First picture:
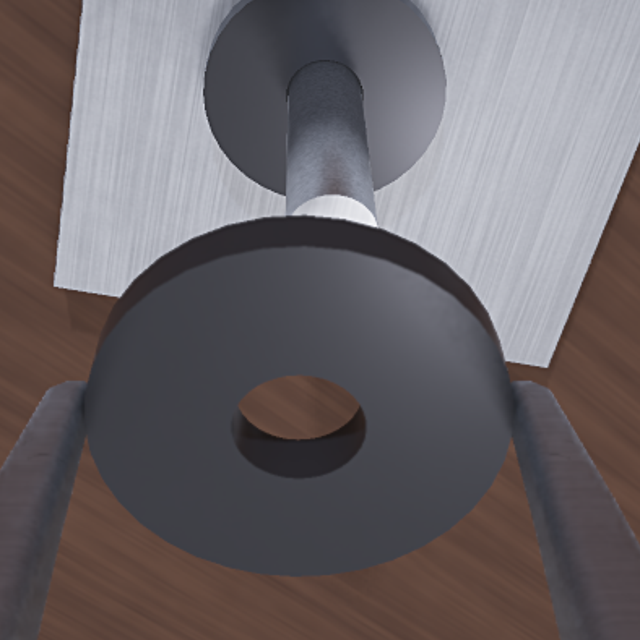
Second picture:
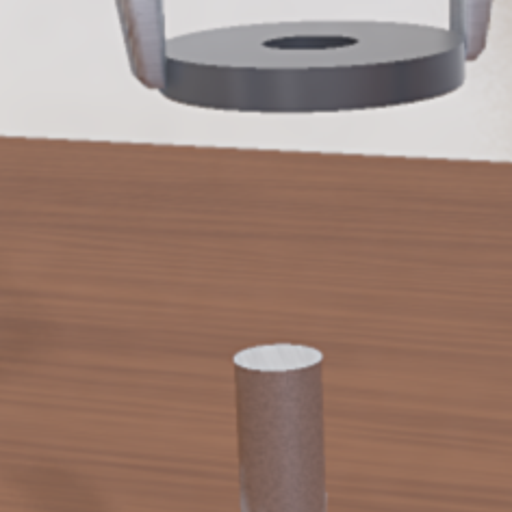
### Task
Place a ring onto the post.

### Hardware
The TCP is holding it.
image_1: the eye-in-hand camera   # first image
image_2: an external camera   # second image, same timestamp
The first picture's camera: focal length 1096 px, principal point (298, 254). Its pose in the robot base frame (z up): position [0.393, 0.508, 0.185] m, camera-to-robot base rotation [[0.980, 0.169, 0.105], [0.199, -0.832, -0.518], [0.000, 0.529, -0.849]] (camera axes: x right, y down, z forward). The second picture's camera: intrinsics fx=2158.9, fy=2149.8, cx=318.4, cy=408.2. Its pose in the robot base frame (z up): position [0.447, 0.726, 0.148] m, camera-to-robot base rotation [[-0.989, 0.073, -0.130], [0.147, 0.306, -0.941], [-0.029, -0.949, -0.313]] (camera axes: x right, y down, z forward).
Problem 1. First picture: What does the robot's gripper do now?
Shift the ring 4 mm right and 5 mm away from the camera. Then guide it straight on.
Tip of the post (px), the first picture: (331, 235)
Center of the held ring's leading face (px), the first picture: (298, 390)
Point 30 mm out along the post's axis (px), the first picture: (338, 375)
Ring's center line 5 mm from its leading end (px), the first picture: (298, 423)
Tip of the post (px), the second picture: (277, 357)
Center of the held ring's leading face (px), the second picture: (311, 85)
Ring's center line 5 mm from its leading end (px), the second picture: (310, 48)
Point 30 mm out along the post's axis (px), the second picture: (270, 149)
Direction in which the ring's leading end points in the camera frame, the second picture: [0.03, 0.95, 0.31]
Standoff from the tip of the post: 39 mm
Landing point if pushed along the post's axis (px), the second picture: (319, 363)
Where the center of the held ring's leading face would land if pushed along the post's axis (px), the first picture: (298, 201)
